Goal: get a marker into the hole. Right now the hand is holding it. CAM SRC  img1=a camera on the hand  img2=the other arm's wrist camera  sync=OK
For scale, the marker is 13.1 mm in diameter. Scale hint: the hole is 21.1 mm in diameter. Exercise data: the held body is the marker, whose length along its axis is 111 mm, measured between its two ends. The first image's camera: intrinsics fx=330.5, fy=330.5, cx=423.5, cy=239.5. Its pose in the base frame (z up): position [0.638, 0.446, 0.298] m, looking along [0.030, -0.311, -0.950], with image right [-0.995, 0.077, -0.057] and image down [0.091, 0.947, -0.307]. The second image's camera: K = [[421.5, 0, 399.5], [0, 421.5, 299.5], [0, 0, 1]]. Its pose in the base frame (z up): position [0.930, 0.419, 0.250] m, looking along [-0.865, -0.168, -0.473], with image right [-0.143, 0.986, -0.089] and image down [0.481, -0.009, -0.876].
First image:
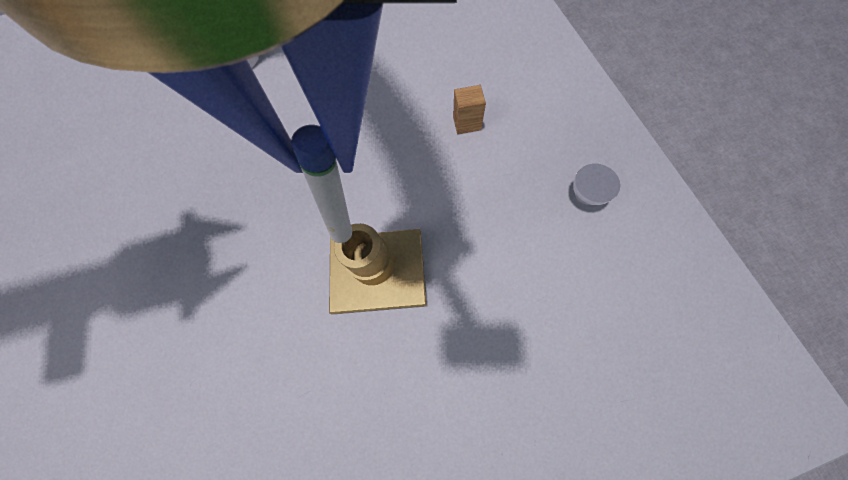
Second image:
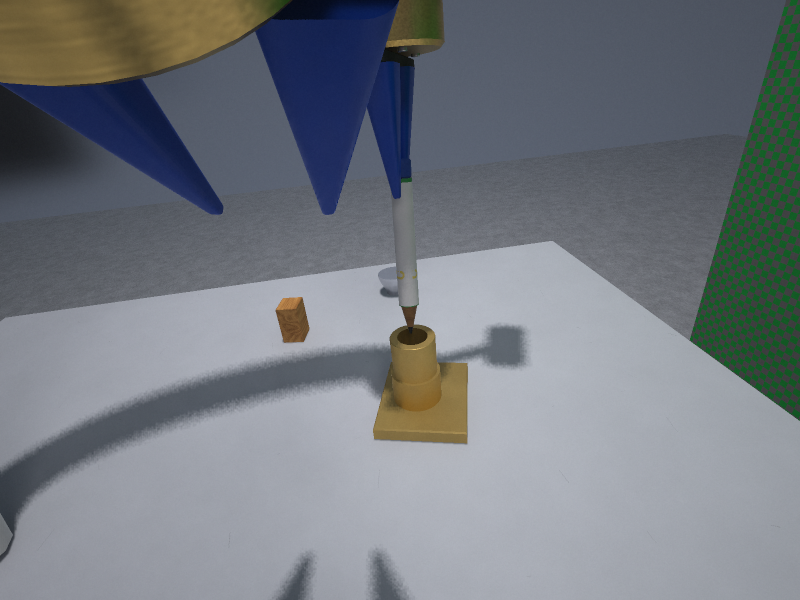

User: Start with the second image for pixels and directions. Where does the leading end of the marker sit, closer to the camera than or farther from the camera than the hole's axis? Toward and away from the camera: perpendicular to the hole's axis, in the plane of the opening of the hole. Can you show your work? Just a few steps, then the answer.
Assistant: The second image: lower end at (410,333), hole at (412,336)
The first image: lower end at (344,243), hole at (357,245)
Let g be the gap along the axis, d the offset away from the second image's camera, and s the offset to the right in the second image
s ≈ -0.7 mm
In the second image it looks 2.1 mm out along the axis: 0.84 g + 0.55 d = 2.1
In the first image it looks -5.5 mm across the axis (right is positive): 0.89 d - 0.46 s = -5.5
Solving: g = 6.8 mm, d = -6.5 mm
Final answer: closer
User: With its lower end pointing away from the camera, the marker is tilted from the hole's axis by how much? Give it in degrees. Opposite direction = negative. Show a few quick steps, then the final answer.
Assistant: Lower end at (410,333)
50 mm back along its center line: (406,260)
If it were straight, that would be at (404,264)
The difference has a component of 5.8 px farther from the camera
At about 0.64 px/mm, that's 5.8 / 0.64 = 9.1 mm
Its back end leans asin(9.1 / 50) = 10° that way, so its lower end points closer to the camera
Final answer: -10
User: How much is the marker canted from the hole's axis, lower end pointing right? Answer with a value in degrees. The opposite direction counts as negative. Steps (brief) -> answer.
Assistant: Lower end at (410,333)
50 mm back along its center line: (406,260)
If it were straight, that would be at (404,264)
The difference has a component of 1.9 px right
At about 1.61 px/mm, that's 1.9 / 1.61 = 1.2 mm
Its back end leans asin(1.2 / 50) = 1° that way, so its lower end points left
Final answer: -1
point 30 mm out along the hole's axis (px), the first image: (344,230)
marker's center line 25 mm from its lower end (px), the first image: (340,229)
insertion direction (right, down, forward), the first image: [0.06, 0.31, 0.95]
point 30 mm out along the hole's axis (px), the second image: (408,298)
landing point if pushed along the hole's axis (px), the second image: (411,341)
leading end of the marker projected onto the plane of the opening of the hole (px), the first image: (347,246)
